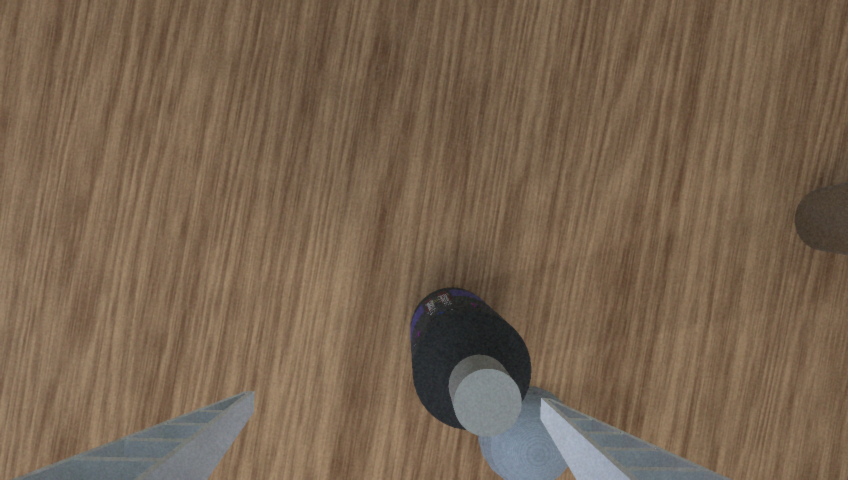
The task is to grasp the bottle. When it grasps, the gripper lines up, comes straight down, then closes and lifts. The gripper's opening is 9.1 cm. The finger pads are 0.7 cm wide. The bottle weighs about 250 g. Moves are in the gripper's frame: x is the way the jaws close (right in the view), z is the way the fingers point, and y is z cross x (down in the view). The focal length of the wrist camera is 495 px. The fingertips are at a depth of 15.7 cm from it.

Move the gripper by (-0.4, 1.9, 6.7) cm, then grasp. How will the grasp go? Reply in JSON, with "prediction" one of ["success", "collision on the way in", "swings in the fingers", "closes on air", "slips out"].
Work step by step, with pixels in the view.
Open fingertips: (289, 392) and (490, 397)
Their height above the table: 13.3 cm
Way in: a finger hits the bottle at (499, 423).
Answer: {"prediction": "collision on the way in"}

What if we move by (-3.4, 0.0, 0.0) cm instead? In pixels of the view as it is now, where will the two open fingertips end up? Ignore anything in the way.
(145, 399) and (436, 405)

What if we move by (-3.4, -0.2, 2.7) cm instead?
(181, 369) and (430, 375)

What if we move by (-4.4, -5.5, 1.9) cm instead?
(146, 221) and (408, 231)

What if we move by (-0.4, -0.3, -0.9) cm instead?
(233, 401) and (536, 408)
